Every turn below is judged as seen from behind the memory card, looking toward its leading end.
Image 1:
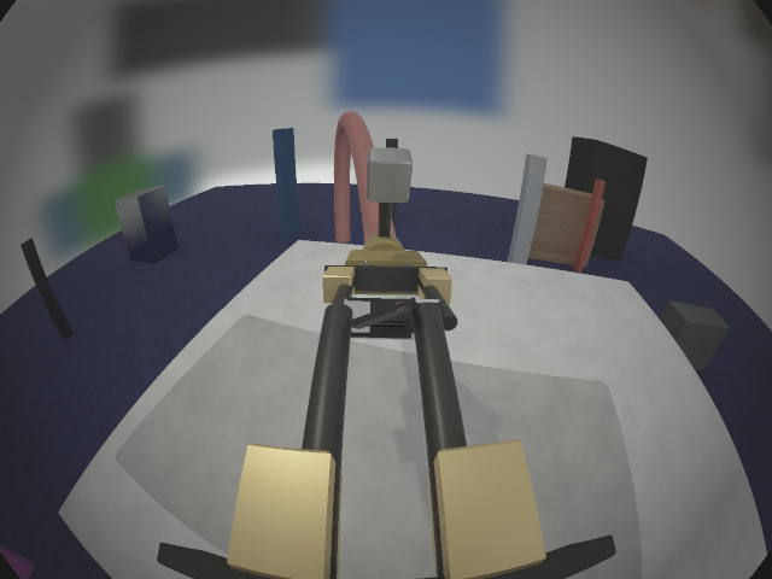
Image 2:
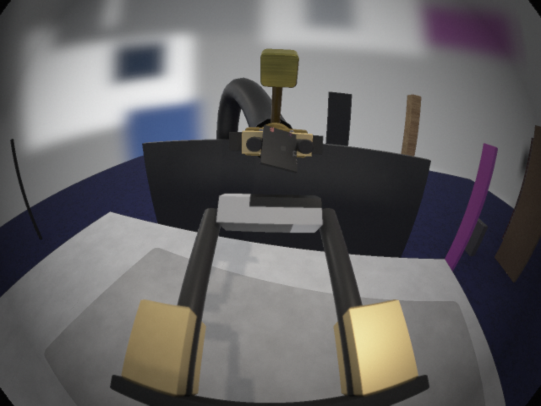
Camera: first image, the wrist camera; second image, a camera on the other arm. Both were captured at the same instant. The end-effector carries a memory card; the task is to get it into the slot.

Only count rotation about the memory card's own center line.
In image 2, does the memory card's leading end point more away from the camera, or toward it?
toward

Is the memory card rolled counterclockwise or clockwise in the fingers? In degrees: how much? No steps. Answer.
counterclockwise, 18.9°
